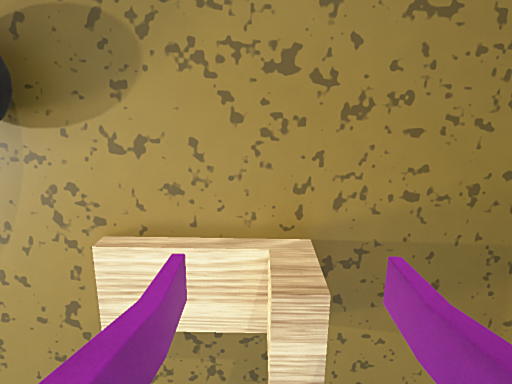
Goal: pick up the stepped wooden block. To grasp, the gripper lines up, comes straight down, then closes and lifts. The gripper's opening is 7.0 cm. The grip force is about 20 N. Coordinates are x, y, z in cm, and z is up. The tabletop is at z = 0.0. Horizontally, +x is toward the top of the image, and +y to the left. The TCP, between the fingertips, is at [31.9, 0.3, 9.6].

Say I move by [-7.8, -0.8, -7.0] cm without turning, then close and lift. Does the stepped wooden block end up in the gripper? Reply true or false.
true

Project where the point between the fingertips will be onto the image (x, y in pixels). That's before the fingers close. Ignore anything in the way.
[288, 338]

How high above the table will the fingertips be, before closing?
2.6 cm

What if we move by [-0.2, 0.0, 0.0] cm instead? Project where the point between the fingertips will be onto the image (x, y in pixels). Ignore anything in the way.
[285, 284]

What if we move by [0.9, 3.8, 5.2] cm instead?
[117, 363]

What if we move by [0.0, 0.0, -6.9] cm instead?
[276, 216]
